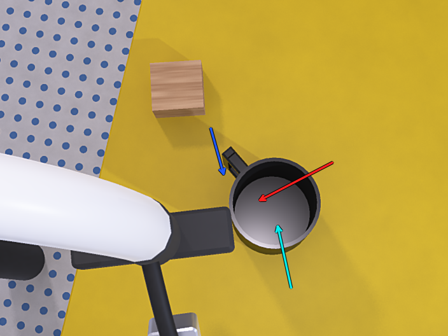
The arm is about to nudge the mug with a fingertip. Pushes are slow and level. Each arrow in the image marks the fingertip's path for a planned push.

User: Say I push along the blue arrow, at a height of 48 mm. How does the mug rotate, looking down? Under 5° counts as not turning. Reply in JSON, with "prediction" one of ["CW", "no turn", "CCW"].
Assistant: {"prediction": "CCW"}
